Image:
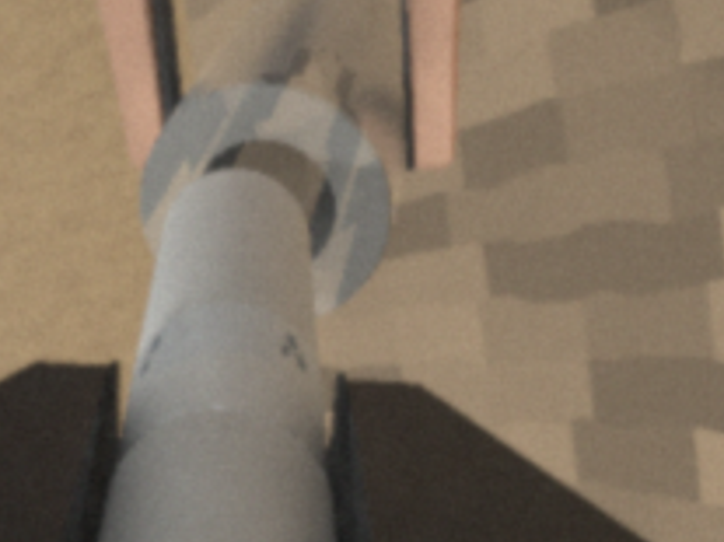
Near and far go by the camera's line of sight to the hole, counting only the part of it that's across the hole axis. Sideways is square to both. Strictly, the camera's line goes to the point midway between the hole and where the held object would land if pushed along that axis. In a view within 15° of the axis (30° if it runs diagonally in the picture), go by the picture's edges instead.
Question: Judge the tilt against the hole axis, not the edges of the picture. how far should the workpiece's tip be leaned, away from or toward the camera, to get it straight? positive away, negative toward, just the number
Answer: -7°
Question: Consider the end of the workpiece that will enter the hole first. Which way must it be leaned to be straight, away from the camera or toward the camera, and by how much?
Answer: Toward the camera, 7°
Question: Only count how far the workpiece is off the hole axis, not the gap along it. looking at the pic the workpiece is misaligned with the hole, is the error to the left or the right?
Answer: to the left
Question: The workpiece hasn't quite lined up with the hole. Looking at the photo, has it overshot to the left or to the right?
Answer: It has overshot to the left.
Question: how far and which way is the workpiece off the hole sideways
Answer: 1.7 mm left
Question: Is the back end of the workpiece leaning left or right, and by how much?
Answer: Right, 5°
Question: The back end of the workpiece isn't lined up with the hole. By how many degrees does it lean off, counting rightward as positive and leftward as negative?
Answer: +5°
